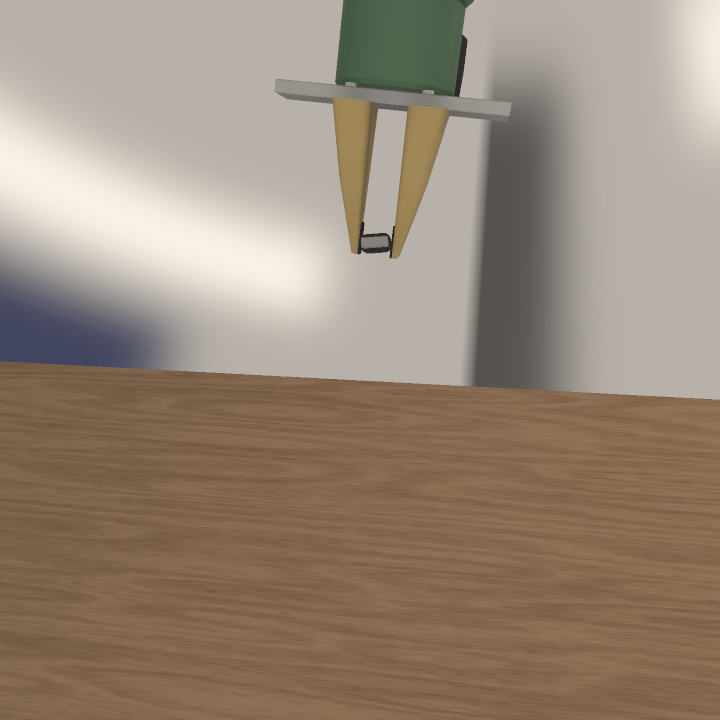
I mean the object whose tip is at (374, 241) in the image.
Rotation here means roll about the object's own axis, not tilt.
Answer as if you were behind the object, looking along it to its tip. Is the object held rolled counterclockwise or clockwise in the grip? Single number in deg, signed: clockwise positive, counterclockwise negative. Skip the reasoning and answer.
11
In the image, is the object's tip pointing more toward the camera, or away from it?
Toward
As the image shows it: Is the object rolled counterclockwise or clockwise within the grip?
Counterclockwise
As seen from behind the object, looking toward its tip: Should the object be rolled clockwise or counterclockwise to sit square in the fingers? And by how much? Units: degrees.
Counterclockwise, 11 deg
